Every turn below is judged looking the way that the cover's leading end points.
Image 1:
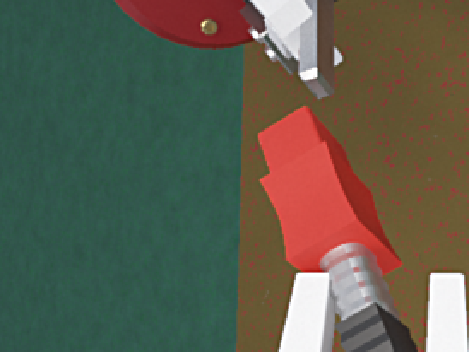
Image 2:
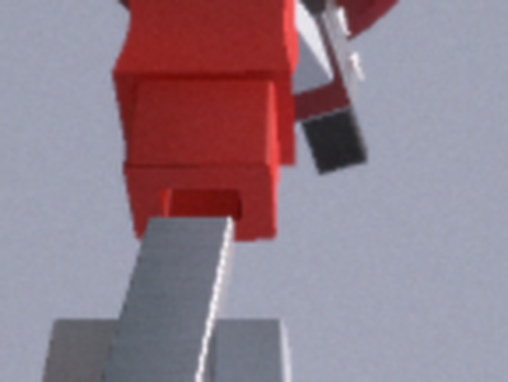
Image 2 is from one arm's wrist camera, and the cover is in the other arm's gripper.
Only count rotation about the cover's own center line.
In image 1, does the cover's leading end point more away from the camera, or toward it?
Away

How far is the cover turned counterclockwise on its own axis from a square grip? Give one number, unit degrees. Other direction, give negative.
19

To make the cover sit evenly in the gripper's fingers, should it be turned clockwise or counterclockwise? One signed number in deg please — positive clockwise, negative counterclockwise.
19
